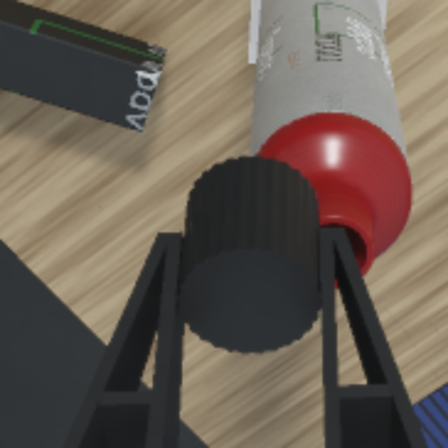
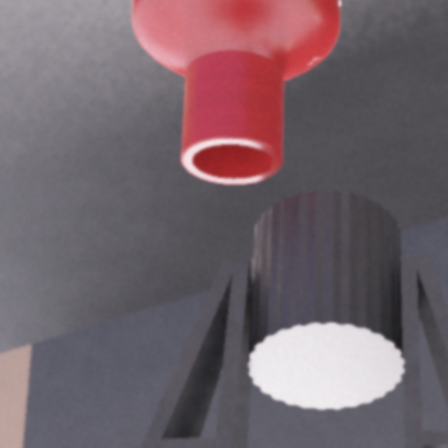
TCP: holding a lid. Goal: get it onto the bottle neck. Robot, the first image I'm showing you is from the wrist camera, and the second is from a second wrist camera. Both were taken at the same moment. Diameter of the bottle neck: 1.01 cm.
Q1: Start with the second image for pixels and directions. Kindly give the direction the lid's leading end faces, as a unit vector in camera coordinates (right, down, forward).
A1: [-0.02, -0.78, 0.62]

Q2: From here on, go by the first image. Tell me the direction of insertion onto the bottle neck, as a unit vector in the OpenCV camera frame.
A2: [-0.02, -0.41, 0.91]

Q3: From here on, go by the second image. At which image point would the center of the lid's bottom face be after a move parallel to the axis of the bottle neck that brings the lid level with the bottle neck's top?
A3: [327, 196]

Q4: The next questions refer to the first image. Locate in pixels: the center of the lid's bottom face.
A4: [253, 208]

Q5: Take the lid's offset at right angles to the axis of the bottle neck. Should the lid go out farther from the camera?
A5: Yes

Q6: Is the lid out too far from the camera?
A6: No

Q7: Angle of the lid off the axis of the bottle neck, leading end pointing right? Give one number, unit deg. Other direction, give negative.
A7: 0

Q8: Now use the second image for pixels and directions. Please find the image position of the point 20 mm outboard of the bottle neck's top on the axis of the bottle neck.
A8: [226, 348]

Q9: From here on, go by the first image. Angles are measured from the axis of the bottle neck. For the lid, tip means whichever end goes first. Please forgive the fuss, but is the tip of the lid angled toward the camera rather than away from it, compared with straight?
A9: Yes

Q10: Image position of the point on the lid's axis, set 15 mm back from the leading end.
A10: [250, 294]

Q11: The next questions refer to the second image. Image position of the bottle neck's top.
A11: [232, 161]

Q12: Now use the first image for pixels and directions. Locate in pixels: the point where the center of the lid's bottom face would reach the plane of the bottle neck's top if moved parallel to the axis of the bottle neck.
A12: [254, 191]

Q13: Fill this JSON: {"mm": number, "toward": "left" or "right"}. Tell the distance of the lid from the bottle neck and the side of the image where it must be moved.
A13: {"mm": 9.5, "toward": "right"}

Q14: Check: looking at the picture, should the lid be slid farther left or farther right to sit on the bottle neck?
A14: Farther right

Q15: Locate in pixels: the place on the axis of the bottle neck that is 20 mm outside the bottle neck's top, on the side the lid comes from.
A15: [337, 336]

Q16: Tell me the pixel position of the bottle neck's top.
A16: [333, 253]

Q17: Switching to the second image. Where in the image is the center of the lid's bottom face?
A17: [327, 236]

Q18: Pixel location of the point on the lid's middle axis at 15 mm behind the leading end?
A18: [326, 356]

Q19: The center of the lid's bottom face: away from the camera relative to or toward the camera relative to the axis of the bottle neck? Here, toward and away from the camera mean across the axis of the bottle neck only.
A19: away

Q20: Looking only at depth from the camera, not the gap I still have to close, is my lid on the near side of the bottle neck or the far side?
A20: It's on the far side.

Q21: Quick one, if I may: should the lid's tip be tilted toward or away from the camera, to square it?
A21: Toward

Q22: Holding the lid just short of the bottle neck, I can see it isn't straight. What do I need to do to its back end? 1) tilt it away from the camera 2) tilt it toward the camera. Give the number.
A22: 1
